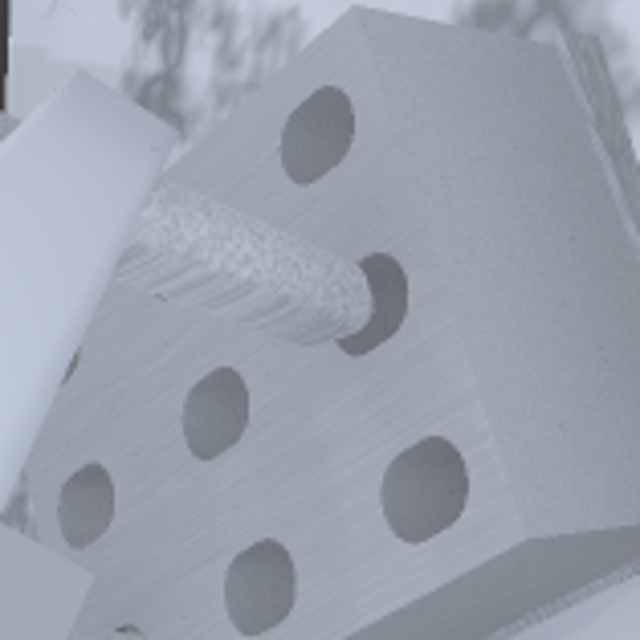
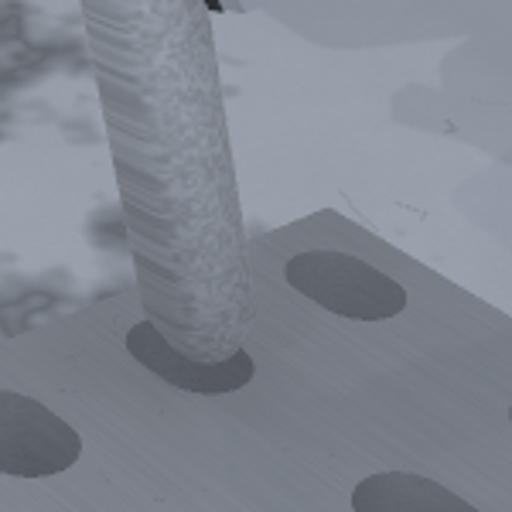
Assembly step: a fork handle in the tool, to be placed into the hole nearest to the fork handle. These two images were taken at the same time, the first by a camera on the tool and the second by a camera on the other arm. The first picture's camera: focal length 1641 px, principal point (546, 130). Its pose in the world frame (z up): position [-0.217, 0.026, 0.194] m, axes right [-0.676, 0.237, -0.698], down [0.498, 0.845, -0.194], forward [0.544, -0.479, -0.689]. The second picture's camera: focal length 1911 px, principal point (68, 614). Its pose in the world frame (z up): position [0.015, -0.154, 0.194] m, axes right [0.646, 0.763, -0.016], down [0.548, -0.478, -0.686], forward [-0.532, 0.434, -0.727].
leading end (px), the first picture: (348, 313)
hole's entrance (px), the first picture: (367, 304)
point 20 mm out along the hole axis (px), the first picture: (225, 301)
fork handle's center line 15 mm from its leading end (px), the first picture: (255, 276)
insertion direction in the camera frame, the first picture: [0.67, 0.09, 0.74]
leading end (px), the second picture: (205, 343)
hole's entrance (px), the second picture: (189, 354)
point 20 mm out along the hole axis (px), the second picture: (214, 172)
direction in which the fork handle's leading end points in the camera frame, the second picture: [0.20, 0.74, 0.64]
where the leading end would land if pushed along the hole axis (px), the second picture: (203, 360)
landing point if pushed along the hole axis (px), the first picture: (360, 313)
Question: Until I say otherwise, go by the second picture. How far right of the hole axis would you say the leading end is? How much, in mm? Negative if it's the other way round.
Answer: 1.4
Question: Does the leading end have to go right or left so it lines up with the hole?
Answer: left
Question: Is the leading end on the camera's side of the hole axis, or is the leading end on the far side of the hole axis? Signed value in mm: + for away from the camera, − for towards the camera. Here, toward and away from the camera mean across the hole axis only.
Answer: -0.7
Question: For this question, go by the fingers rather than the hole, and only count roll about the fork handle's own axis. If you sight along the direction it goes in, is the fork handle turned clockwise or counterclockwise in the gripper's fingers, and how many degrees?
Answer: Clockwise, 25.1 degrees
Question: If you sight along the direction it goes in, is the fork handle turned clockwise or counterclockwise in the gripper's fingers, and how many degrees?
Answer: Clockwise, 25.1 degrees
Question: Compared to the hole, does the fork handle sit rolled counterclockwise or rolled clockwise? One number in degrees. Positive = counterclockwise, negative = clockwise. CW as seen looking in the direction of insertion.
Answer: -5.8
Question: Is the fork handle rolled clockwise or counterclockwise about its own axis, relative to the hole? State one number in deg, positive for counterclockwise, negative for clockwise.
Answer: -5.8
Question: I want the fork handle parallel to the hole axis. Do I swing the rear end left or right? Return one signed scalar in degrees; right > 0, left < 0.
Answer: 15.7
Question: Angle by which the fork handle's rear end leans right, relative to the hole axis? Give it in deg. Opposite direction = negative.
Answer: -15.7
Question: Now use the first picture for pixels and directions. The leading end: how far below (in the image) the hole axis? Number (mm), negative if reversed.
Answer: 1.1
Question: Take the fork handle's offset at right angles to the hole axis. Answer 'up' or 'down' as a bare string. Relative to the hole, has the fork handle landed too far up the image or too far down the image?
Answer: down
